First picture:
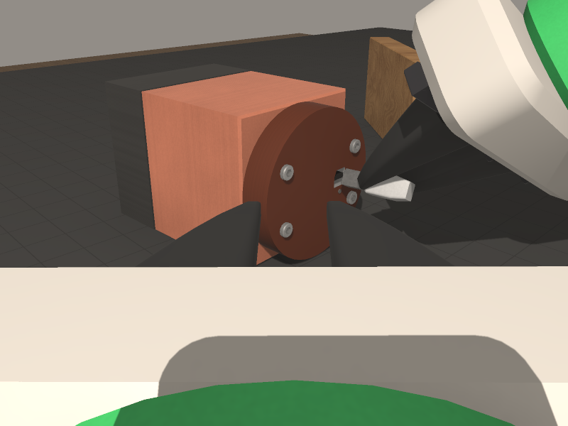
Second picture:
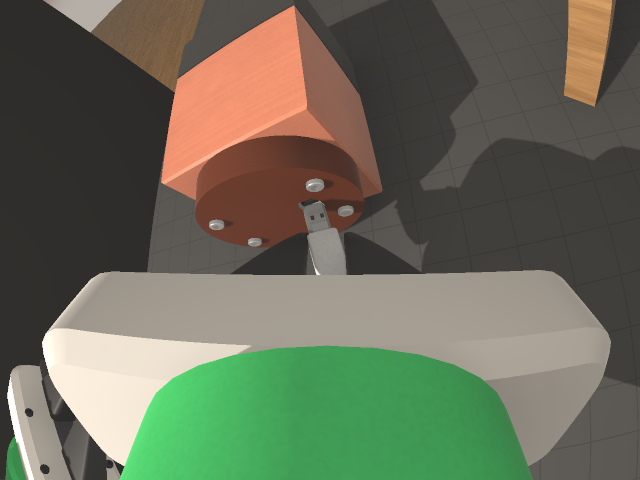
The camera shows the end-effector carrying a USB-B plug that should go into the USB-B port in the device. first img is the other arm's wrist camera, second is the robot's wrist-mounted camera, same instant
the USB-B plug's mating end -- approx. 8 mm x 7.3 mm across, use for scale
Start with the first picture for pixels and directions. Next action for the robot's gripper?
Swing the USB-B plug's back end 4° toward the bottom of the picture and 8° to the near side, pivoting on its tip. Twist it 28° counterclockwise, as seen from its back end. Move the USB-B plug 0.6 mm toward the bottom of the picture and 1.2 mm to the near side. Then guide it straight in.
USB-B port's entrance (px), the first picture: [340, 177]
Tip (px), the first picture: [346, 177]
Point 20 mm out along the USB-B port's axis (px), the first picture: [378, 188]
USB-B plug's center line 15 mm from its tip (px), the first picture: [377, 184]
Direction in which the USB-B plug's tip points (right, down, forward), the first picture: [-0.84, -0.23, 0.49]
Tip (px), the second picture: [313, 208]
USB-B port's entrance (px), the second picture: [310, 204]
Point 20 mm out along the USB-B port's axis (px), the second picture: [316, 254]
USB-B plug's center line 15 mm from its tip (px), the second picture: [324, 243]
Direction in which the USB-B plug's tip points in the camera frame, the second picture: [-0.25, -0.86, 0.44]
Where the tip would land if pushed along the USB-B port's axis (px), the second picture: [313, 203]
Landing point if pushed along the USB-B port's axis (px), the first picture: [342, 176]
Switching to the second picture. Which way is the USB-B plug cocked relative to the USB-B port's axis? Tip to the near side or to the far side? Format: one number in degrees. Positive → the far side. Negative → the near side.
4
